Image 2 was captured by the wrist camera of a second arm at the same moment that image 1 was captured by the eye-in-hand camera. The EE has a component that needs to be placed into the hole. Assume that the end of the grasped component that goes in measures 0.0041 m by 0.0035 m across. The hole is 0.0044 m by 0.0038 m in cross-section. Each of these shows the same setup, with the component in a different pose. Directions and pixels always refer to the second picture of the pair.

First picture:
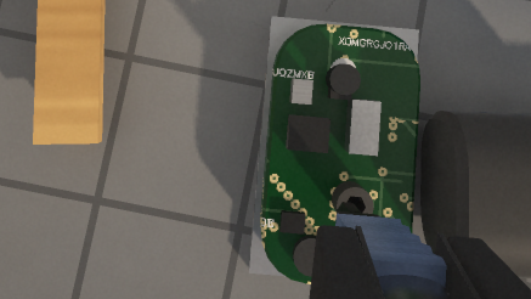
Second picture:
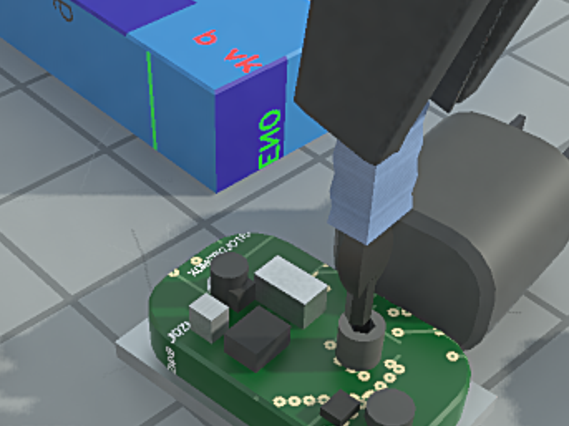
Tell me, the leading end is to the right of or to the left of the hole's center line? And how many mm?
0.9 mm left
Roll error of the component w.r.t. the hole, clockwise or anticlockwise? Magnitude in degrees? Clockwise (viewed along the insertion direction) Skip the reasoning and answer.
0°
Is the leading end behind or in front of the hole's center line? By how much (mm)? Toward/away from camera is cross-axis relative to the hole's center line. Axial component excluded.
2.2 mm in front
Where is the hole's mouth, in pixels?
[362, 324]
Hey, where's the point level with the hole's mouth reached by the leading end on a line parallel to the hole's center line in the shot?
[355, 333]
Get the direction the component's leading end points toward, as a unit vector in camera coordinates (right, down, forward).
[-0.02, 0.66, 0.75]
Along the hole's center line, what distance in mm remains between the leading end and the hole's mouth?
3.6 mm

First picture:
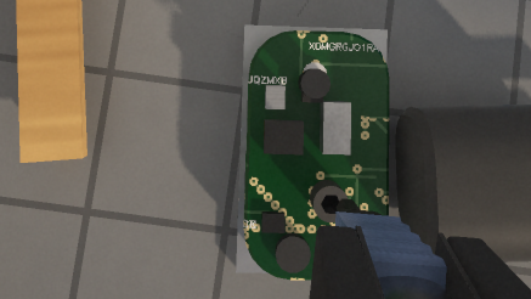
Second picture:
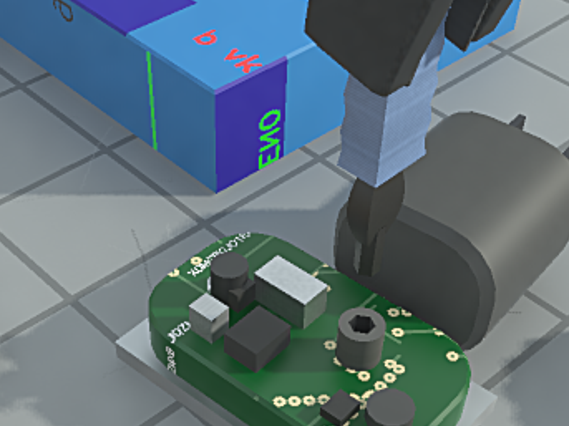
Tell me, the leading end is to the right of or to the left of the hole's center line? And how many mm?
0.5 mm left
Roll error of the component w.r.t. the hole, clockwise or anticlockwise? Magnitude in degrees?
3° clockwise
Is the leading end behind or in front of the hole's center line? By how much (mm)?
2.0 mm behind
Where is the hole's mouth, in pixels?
[362, 324]
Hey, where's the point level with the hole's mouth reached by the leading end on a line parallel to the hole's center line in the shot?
[360, 314]
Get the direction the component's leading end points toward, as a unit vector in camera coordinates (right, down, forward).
[-0.02, 0.66, 0.75]
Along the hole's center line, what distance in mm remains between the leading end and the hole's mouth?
10.0 mm
